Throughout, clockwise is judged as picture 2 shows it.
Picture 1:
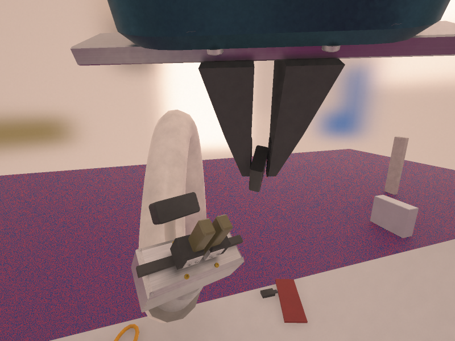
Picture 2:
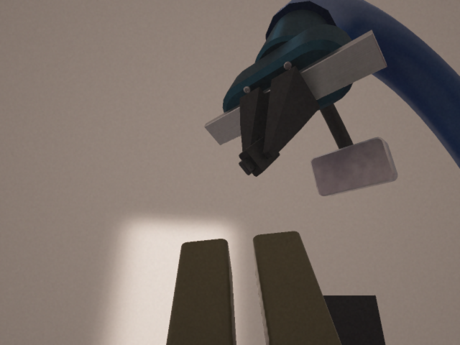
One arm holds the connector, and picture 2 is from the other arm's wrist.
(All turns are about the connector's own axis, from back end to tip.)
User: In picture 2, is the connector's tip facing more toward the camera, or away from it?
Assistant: Toward
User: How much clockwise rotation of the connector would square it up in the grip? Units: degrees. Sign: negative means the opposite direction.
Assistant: 14
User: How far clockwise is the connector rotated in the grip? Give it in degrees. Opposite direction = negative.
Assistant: -14
